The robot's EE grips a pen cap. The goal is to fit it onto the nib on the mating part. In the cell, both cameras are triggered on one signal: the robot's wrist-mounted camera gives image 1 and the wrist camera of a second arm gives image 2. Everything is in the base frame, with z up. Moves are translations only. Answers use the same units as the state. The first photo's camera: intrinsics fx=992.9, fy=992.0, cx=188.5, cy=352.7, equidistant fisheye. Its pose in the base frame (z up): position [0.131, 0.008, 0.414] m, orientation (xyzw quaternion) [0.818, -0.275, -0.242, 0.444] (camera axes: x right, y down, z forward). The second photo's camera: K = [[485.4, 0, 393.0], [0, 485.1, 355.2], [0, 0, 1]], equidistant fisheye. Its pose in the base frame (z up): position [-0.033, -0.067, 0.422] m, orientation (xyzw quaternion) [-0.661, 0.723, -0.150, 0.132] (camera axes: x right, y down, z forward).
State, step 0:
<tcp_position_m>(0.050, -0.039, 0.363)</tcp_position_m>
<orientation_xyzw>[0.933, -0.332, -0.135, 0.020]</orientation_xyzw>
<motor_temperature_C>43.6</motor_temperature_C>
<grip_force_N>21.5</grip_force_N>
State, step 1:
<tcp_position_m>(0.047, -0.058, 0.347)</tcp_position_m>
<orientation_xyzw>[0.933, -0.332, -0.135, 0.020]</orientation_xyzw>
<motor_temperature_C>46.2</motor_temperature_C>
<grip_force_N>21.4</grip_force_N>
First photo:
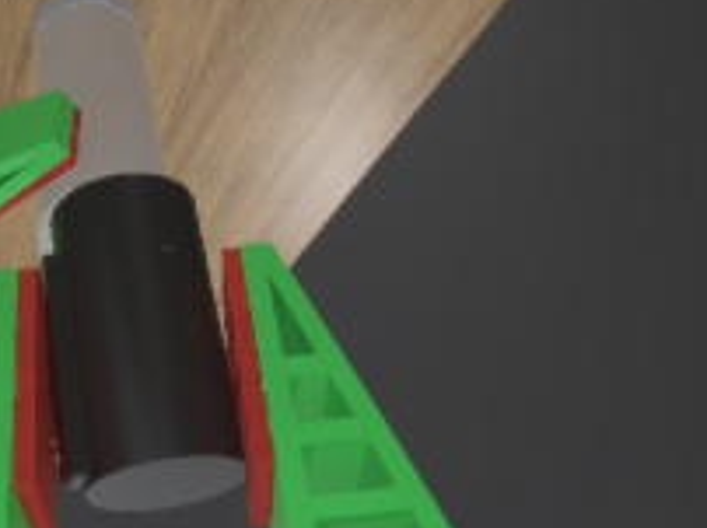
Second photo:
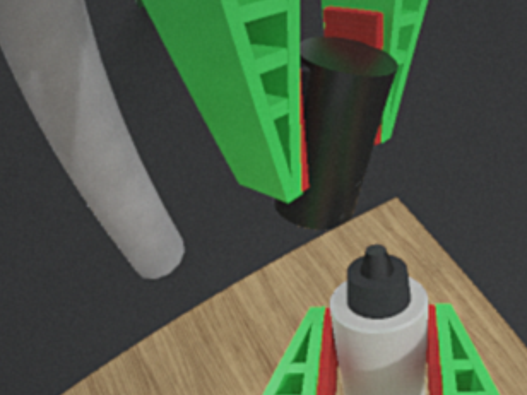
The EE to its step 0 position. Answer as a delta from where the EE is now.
(0.003, 0.019, 0.016)
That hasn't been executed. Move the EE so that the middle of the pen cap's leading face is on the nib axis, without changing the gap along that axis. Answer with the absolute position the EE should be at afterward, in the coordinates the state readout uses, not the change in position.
(0.033, -0.072, 0.352)
